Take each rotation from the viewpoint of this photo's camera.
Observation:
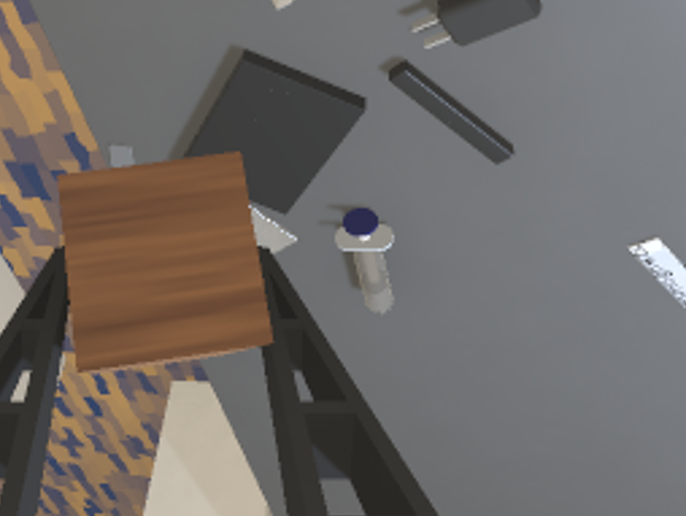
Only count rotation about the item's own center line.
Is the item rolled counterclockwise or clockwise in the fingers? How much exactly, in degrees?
counterclockwise, 8°
